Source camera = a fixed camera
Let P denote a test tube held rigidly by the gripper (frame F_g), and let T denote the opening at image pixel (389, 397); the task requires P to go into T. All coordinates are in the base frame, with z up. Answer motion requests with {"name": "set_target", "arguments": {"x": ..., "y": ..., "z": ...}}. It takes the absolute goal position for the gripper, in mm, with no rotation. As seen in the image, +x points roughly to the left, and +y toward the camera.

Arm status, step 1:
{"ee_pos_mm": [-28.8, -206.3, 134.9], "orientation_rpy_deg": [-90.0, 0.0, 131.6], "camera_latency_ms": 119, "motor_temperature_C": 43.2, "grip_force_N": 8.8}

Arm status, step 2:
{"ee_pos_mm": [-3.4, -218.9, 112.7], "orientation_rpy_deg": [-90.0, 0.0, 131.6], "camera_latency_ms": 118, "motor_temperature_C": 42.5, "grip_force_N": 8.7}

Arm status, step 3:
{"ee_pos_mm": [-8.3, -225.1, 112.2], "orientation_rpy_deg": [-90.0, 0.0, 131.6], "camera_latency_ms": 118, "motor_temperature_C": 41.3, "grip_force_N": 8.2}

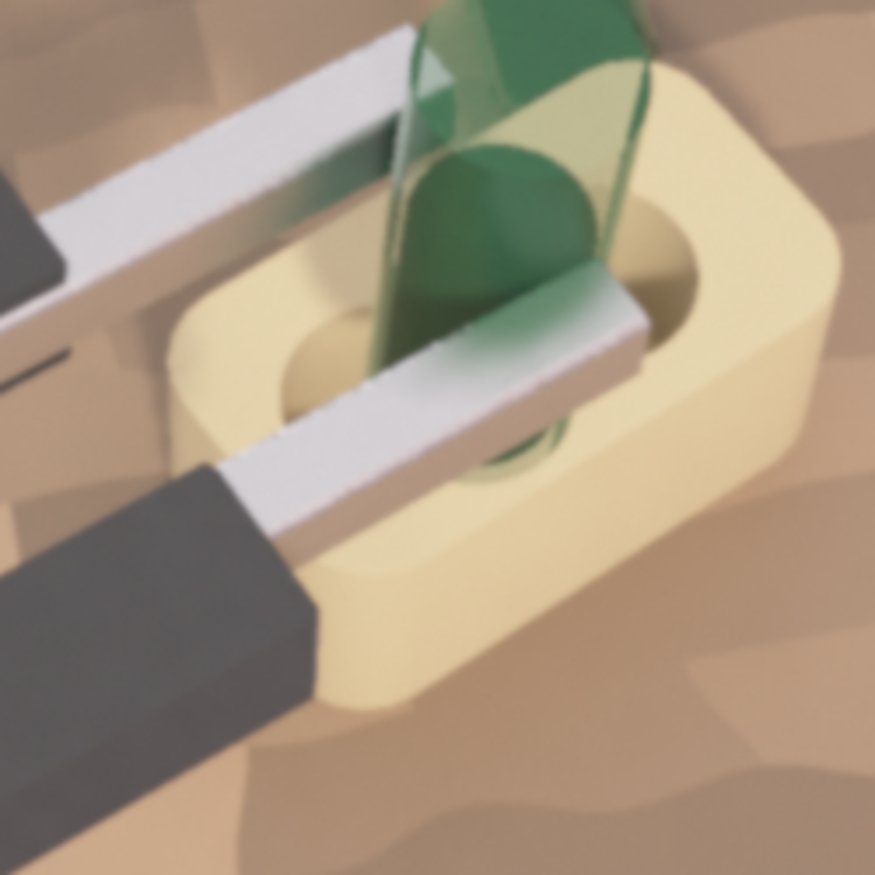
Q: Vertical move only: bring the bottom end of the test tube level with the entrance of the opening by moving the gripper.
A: {"name": "set_target", "arguments": {"x": -8.3, "y": -225.1, "z": 76.1}}
